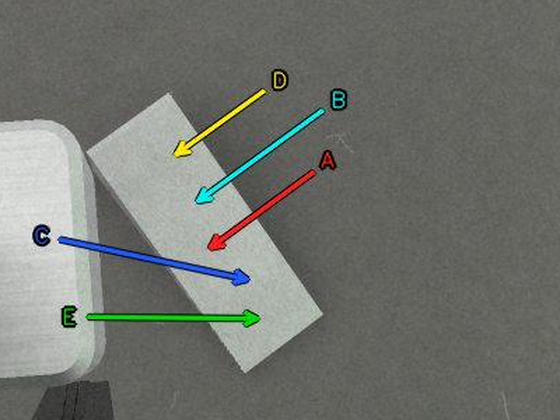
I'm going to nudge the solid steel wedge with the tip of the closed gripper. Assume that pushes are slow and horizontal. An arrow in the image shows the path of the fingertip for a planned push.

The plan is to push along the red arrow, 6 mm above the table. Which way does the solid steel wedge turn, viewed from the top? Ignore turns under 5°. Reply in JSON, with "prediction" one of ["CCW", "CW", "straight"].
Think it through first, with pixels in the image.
The push goes from (313, 172) to (211, 247).
In the image, it goes mostly left.
The center of mass is at (186, 210).
The push's line passes below the center of mass.
Pushing left, below the center of mass, turns it clockwise.
Answer: {"prediction": "CW"}
